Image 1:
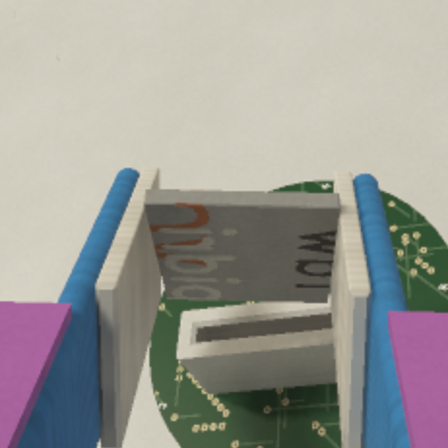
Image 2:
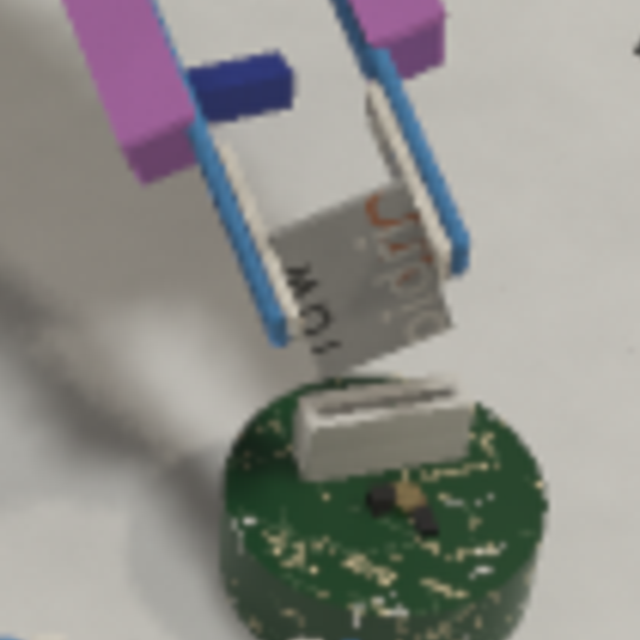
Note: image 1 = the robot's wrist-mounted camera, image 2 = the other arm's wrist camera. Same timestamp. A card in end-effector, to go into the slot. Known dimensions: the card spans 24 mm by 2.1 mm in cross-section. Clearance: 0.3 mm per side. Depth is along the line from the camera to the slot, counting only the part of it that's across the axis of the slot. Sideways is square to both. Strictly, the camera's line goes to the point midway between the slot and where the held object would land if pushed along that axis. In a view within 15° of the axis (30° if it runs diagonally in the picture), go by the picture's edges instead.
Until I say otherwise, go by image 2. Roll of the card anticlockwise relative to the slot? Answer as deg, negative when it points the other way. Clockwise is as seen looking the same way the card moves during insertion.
0

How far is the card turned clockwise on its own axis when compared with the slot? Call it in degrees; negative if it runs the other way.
0

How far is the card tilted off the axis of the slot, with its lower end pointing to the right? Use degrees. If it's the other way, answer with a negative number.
19

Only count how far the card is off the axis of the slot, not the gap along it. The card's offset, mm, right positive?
-0.8 mm

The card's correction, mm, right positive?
0.8 mm

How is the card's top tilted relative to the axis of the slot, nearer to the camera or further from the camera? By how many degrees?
0°

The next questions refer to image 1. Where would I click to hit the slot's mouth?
(266, 325)

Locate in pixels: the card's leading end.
(247, 294)

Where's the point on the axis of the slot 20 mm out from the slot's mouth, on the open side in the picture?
(223, 262)

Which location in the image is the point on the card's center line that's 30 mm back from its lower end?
(242, 205)

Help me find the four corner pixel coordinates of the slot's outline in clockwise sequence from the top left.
(195, 325), (341, 309), (341, 325), (193, 341)

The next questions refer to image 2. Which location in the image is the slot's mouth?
(386, 399)

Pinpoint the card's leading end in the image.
(387, 351)

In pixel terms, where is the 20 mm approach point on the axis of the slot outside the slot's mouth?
(396, 315)

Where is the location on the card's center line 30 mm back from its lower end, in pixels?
(340, 217)

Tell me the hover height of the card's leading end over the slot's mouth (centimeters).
1.11 cm

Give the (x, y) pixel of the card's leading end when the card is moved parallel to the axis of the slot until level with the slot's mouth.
(381, 398)

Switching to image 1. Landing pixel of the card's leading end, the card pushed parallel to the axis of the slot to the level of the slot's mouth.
(270, 328)
